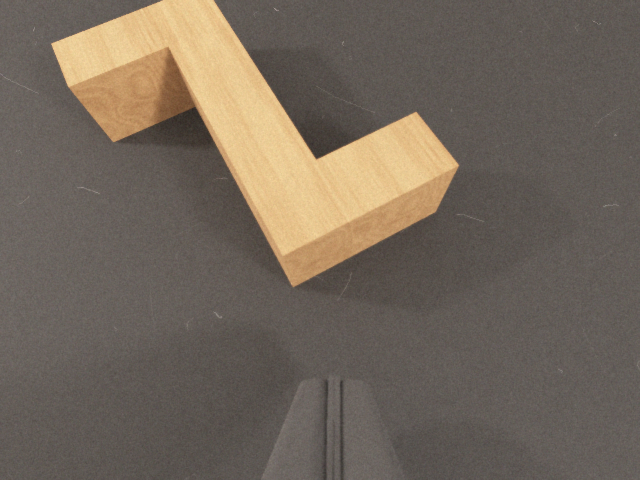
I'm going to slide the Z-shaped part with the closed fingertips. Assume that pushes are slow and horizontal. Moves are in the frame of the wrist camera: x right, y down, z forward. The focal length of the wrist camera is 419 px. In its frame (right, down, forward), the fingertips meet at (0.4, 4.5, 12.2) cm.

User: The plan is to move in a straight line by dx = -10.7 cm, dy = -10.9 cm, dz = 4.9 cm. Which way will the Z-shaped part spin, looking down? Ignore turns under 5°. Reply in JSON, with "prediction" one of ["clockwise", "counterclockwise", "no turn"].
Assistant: {"prediction": "clockwise"}
